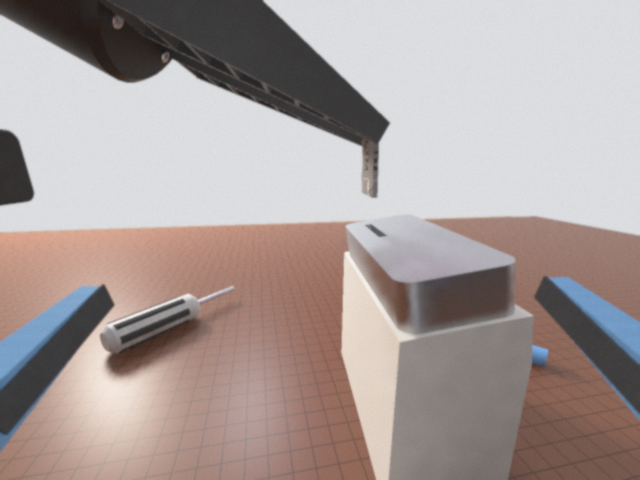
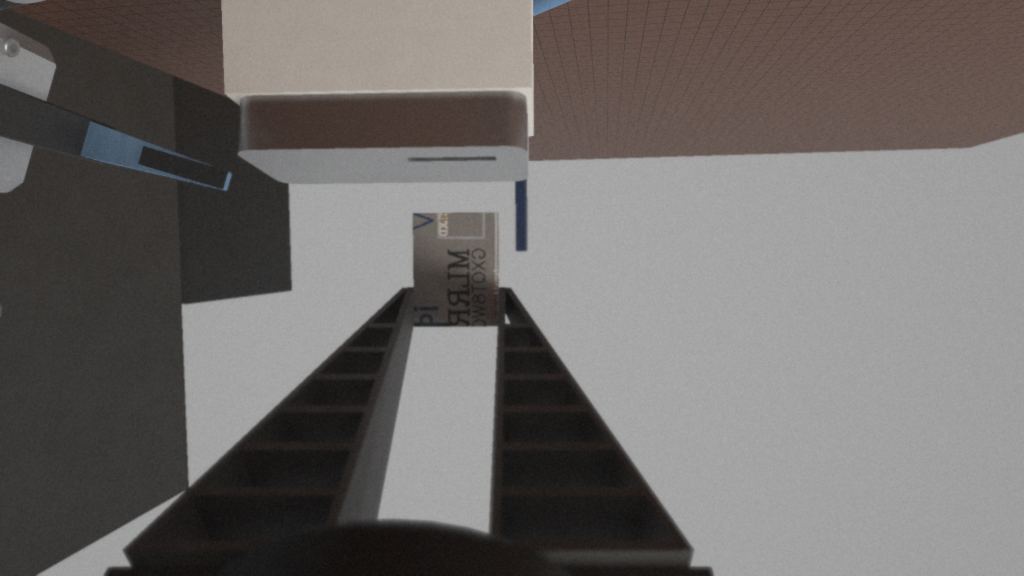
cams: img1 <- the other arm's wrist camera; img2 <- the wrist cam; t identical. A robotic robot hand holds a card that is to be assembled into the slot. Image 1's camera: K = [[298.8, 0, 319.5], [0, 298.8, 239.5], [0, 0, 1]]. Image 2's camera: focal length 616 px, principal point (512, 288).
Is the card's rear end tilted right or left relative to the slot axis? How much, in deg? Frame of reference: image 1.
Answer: 7° right
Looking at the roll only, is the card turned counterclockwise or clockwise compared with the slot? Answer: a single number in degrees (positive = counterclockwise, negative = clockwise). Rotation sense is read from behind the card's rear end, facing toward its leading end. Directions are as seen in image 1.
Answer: -3
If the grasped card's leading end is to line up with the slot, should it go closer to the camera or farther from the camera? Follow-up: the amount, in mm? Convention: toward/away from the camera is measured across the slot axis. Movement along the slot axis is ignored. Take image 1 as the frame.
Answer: 1.2 mm closer
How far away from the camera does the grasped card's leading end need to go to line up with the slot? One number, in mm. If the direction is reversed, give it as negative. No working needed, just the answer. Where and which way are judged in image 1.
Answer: -1.2
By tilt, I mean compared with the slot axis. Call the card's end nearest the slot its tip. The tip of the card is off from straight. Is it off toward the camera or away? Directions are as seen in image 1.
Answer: toward
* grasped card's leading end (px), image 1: (368, 195)
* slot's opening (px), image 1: (374, 230)
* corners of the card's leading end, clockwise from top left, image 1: (361, 192), (365, 192), (377, 198), (372, 198)
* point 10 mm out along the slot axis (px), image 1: (372, 208)
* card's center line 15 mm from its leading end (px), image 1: (369, 159)
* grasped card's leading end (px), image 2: (455, 212)
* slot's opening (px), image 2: (451, 159)
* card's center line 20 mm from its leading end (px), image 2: (456, 284)
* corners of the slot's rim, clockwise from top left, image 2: (405, 157), (495, 156), (496, 160), (408, 161)
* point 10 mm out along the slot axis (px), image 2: (451, 193)
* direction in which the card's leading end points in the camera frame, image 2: [-0.01, -1.00, -0.03]
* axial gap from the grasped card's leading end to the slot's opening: 15.8 mm
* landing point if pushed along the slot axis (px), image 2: (456, 158)
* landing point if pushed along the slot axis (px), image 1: (372, 229)
